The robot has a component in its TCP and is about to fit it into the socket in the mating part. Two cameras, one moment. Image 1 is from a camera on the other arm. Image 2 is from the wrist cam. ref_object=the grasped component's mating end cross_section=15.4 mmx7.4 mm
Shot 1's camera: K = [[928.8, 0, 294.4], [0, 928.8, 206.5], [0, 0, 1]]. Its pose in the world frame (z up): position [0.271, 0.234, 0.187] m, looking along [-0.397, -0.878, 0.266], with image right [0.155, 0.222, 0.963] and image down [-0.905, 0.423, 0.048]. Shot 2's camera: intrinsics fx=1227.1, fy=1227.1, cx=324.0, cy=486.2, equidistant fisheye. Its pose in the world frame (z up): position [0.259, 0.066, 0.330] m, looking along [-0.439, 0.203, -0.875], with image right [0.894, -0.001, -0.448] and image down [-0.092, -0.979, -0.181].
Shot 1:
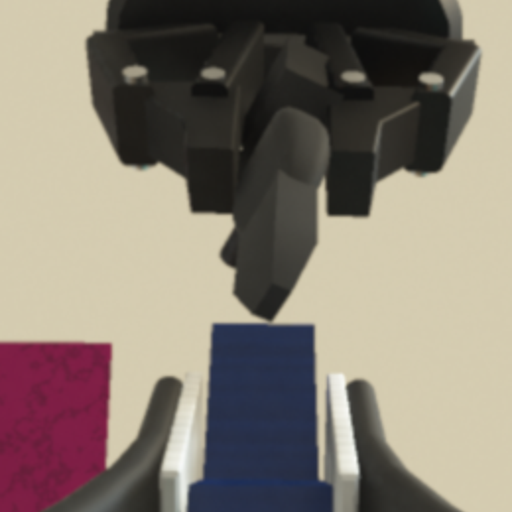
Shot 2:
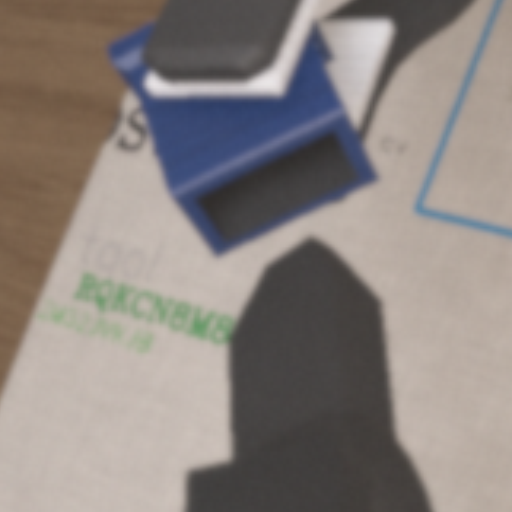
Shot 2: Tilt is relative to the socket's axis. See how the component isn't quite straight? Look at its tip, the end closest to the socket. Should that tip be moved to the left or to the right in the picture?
Left

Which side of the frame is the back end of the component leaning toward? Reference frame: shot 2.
Left

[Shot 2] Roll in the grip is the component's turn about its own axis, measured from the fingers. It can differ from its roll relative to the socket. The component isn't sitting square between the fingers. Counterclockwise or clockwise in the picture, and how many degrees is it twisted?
Counterclockwise, 26°

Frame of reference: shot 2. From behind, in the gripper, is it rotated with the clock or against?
against

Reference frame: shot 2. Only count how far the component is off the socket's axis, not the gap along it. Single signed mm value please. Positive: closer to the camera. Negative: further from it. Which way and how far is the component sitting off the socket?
1.2

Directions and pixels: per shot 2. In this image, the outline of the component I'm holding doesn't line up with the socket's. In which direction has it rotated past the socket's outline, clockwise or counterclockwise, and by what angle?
Counterclockwise, 25°.

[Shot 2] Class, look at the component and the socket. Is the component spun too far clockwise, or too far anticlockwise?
anticlockwise
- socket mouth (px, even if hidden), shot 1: x=262, y=366
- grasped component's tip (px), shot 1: x=272, y=303
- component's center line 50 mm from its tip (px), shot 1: x=282, y=137
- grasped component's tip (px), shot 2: x=299, y=256
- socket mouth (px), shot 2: x=278, y=188
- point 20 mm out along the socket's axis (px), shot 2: x=331, y=320
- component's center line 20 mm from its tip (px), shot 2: x=310, y=416
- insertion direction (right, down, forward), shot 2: [-0.30, -0.83, 0.48]
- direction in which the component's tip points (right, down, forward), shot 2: [-0.07, -0.89, 0.46]
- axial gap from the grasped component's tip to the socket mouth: 11.4 mm
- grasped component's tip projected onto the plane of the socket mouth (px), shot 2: x=270, y=183
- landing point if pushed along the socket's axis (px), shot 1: x=271, y=368

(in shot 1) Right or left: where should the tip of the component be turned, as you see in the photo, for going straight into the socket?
right

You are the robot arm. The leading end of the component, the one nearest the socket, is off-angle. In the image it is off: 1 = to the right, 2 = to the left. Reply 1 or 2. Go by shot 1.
2
